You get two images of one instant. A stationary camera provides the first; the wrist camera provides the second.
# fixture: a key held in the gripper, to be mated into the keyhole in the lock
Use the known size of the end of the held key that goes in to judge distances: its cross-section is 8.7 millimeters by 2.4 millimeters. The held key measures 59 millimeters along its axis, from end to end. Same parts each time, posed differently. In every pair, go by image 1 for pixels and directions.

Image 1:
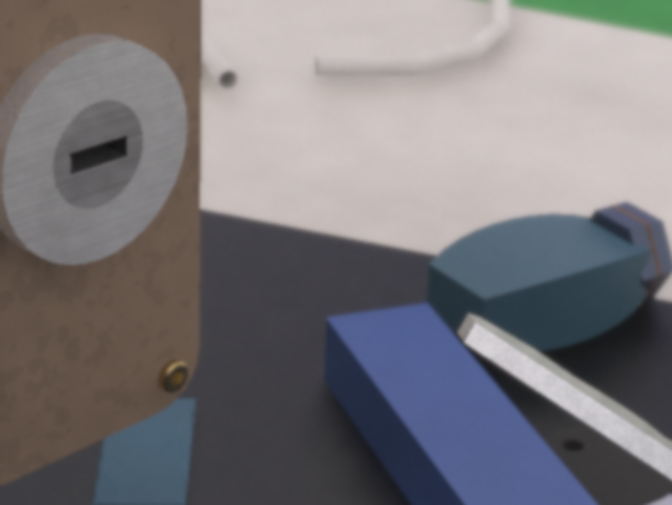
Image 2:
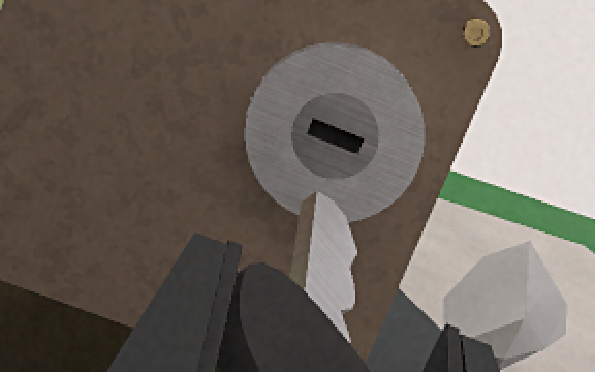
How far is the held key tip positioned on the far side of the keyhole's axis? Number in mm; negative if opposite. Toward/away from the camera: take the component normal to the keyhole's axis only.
-4.3
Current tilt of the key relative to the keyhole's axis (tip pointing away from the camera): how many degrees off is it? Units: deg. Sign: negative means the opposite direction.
-4.7
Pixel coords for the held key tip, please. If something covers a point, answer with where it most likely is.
(468, 325)
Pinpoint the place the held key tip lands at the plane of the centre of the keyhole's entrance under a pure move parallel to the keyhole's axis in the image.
(76, 144)

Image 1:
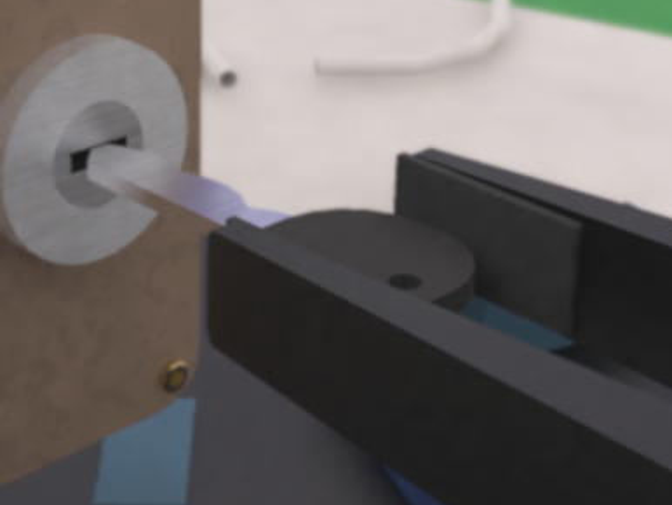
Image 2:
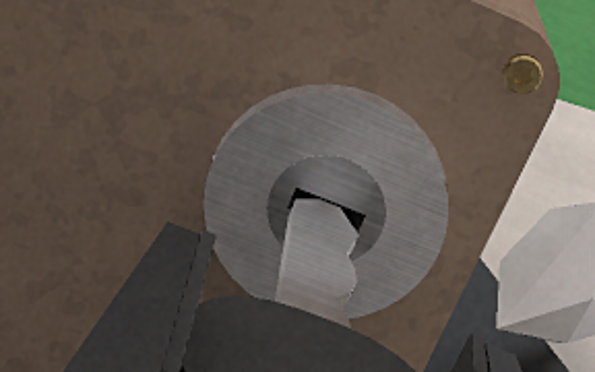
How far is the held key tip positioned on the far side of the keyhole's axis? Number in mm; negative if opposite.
0.0
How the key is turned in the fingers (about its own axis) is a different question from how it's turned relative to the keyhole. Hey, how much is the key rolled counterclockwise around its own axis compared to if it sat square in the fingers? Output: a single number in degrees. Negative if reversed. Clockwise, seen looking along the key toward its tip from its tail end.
0.0
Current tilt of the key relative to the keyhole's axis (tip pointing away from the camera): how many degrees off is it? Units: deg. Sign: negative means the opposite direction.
0.0
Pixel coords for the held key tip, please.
(99, 155)
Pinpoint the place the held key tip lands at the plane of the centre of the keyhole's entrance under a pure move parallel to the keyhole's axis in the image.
(98, 154)

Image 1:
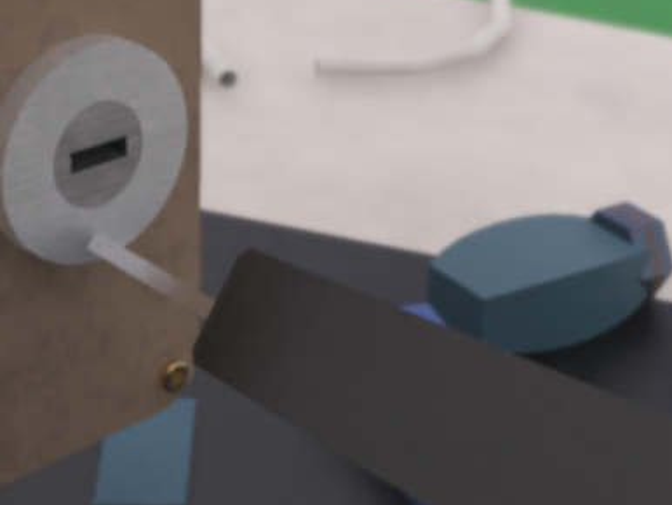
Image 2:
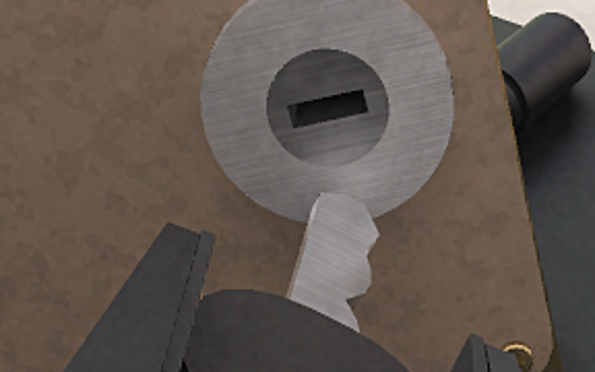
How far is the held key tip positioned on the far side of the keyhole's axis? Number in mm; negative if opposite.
7.2
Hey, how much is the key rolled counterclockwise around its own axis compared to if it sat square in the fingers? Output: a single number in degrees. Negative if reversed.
-4.5
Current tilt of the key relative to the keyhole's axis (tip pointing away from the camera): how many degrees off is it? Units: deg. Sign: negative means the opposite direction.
3.2
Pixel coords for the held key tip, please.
(99, 245)
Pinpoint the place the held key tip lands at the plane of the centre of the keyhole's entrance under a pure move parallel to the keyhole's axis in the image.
(98, 244)
